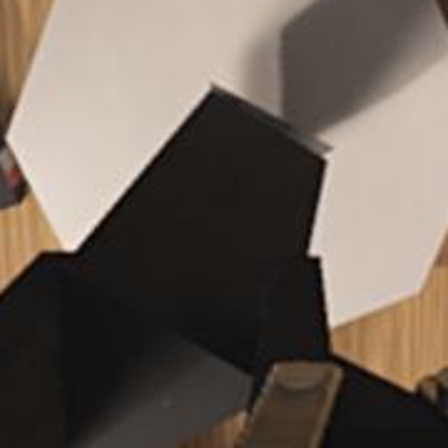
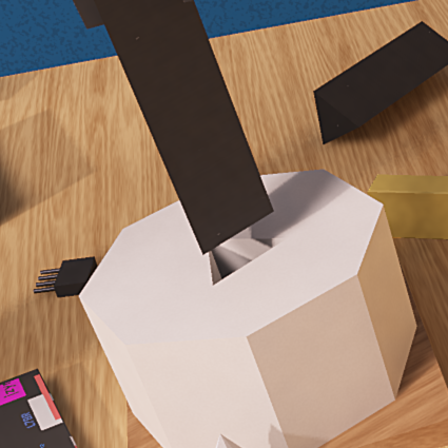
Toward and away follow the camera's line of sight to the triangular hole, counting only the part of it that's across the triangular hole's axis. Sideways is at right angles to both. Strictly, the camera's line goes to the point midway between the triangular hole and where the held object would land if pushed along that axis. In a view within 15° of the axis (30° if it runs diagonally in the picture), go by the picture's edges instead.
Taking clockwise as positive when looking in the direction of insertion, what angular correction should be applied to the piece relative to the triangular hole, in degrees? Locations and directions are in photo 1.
-2°

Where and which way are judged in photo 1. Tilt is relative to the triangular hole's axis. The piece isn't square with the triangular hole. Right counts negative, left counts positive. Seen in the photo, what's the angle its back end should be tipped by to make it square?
-2°

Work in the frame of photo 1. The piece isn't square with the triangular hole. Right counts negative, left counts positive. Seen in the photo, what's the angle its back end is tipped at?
2°

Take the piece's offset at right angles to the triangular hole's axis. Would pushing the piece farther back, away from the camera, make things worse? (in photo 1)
No

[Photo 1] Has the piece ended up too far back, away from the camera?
No

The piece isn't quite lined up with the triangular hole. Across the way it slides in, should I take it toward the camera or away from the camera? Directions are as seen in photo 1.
away
